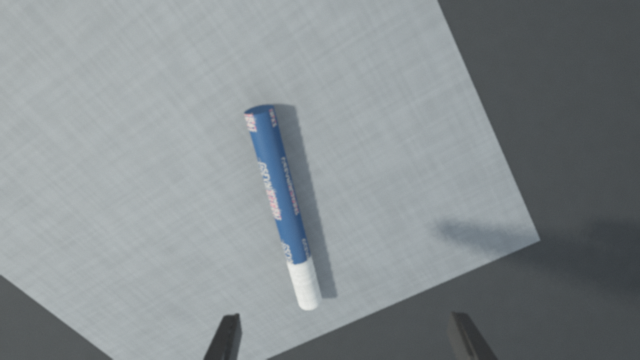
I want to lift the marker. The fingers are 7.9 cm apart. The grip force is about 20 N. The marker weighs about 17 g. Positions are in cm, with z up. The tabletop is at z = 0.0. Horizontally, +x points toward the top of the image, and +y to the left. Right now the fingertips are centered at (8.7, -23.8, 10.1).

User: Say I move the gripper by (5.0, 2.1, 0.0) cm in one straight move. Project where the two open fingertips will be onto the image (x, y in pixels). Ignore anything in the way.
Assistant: (160, 212) and (407, 210)

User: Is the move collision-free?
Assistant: Yes
